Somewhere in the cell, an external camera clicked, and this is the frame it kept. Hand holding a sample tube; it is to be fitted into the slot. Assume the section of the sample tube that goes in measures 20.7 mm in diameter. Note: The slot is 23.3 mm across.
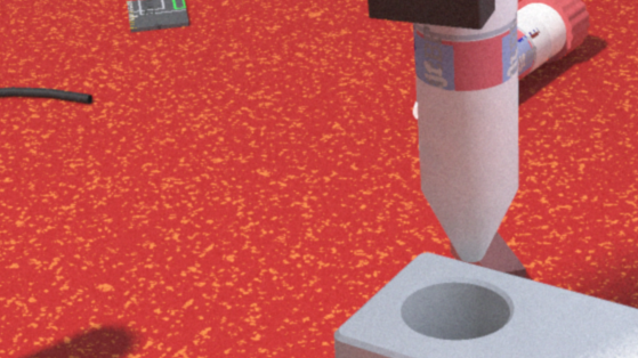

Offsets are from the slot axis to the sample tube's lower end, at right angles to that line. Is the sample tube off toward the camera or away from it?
away
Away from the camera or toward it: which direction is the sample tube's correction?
Toward the camera.
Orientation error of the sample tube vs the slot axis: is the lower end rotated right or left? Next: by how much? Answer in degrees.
Right, 1°
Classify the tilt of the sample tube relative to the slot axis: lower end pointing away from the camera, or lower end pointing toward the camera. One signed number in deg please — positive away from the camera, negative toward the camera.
4
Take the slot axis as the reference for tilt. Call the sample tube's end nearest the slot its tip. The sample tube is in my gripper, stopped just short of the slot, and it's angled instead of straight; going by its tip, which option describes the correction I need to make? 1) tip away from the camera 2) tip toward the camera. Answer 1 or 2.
2
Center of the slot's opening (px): (455, 307)
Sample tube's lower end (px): (471, 255)
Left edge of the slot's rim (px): (400, 307)
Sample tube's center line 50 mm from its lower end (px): (465, 53)
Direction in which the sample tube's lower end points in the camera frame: [0.11, 0.85, 0.51]
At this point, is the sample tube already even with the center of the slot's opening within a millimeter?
No
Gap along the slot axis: 5.8 mm
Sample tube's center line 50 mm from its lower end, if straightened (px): (470, 46)
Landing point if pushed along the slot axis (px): (471, 278)
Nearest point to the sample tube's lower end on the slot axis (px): (454, 284)
